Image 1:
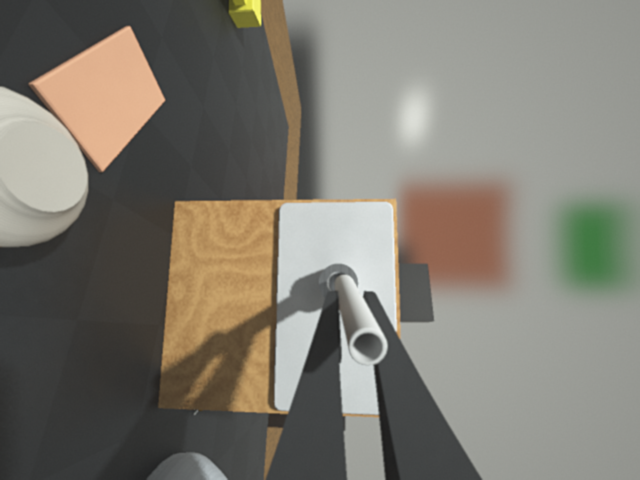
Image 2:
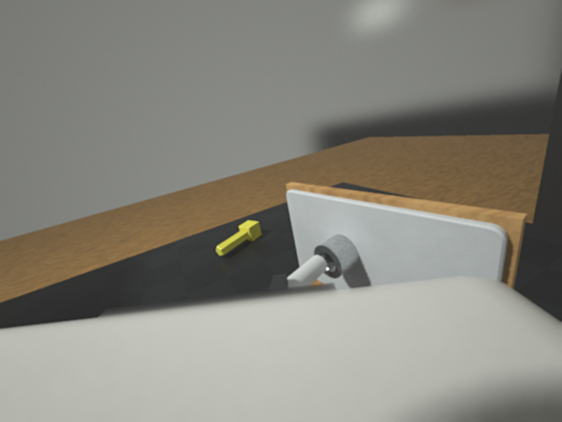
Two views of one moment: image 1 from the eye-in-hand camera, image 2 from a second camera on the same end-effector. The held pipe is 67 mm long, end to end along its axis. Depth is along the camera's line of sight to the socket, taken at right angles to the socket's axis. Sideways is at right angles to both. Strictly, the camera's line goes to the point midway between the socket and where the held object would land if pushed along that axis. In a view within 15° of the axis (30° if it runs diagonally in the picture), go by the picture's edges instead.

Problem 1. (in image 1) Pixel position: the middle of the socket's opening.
(338, 283)
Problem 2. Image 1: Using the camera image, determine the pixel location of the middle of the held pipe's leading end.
(344, 284)
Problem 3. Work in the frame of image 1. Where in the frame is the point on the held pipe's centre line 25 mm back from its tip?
(349, 299)
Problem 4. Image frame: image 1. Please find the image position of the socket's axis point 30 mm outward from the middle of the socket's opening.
(338, 284)
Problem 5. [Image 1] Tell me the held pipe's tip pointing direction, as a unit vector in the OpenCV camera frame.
[0.00, -0.06, 1.00]
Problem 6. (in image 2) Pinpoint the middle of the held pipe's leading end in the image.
(319, 263)
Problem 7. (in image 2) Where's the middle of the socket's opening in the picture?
(327, 261)
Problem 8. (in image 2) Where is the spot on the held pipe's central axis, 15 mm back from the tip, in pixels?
(303, 277)
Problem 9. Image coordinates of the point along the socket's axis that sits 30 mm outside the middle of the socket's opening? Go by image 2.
(285, 290)
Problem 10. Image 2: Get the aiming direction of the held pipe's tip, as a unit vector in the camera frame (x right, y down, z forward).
[0.64, -0.32, 0.70]
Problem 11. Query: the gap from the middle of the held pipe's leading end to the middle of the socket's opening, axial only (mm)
6
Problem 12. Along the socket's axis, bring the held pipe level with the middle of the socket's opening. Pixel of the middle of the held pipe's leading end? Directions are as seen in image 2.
(327, 257)
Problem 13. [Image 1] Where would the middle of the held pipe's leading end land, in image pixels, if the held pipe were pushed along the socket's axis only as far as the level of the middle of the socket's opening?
(343, 284)
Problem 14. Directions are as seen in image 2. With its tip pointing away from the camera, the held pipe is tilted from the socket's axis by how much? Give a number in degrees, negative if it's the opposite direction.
11.4
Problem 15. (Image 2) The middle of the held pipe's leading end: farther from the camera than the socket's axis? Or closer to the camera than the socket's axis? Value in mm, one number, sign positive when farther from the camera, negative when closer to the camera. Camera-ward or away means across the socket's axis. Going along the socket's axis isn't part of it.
-2
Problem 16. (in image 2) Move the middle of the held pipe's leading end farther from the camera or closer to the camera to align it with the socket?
Farther
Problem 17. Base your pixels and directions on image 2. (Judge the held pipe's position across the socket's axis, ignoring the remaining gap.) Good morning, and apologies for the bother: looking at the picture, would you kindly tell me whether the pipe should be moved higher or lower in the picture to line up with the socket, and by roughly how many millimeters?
Lower, by 2 mm
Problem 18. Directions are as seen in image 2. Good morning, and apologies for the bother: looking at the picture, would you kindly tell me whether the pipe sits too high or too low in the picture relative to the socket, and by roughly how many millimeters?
Too high, by 2 mm
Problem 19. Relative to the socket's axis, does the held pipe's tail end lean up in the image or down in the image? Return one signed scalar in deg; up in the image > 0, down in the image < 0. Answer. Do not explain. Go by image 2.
-4.9
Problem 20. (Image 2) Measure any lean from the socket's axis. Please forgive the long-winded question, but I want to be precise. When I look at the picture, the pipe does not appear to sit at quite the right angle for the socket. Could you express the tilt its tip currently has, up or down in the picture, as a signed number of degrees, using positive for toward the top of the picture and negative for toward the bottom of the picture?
+4.9°
